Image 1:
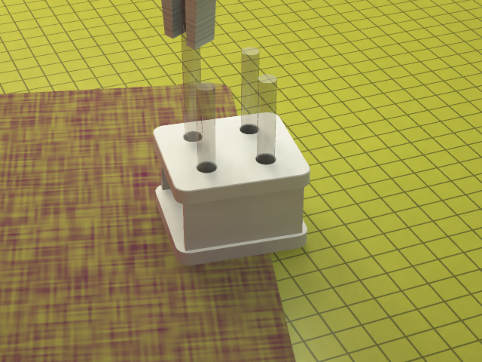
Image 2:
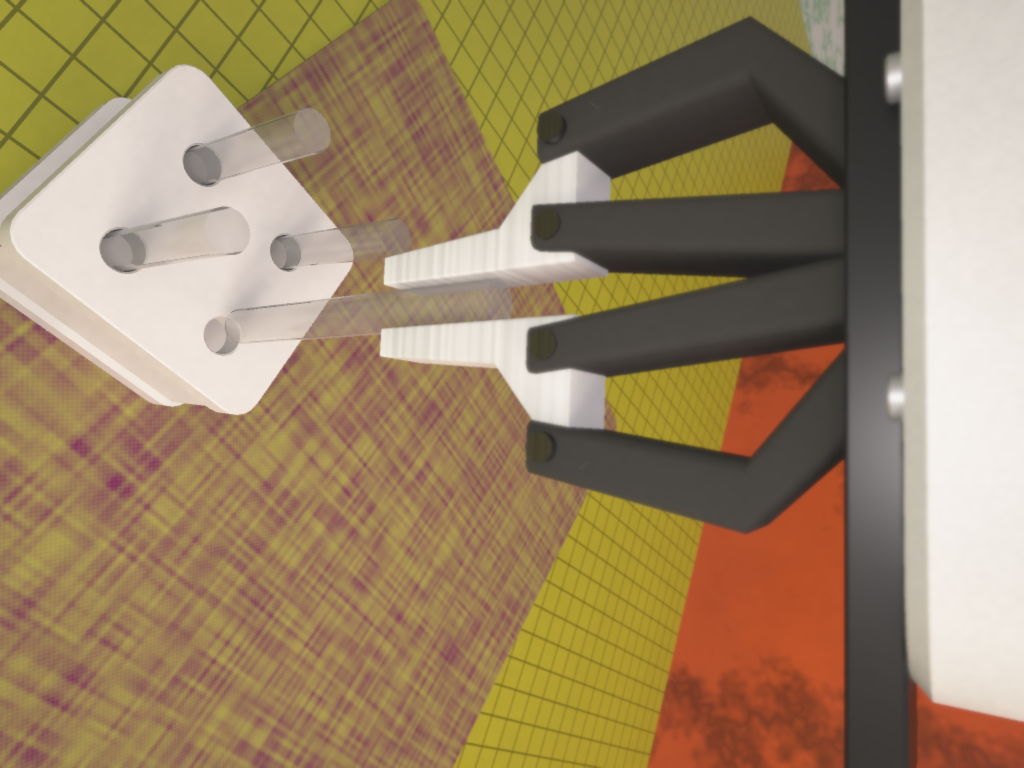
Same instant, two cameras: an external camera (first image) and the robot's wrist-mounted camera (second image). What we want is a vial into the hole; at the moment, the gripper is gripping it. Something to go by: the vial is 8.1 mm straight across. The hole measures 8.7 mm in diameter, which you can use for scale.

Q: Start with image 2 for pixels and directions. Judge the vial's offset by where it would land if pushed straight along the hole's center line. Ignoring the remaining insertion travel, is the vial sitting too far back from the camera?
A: Yes.
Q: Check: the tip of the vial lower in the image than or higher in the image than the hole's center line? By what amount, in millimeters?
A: higher, 2 mm
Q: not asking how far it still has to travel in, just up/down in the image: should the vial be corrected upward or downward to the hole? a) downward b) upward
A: a
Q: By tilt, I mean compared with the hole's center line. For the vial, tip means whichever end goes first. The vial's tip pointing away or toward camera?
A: toward
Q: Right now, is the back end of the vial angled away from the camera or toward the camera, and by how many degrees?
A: Away from the camera, 4 degrees
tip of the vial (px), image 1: (193, 132)
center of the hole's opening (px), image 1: (192, 136)
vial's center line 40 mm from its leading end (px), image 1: (191, 57)
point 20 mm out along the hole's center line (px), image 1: (192, 98)
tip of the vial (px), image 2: (239, 326)
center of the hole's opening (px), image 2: (223, 335)
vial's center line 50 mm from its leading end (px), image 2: (400, 311)
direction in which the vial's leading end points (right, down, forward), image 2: [-0.84, 0.01, 0.55]
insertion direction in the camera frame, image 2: [-0.79, -0.04, 0.61]
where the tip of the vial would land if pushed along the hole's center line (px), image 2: (230, 326)
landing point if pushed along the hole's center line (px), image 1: (193, 139)
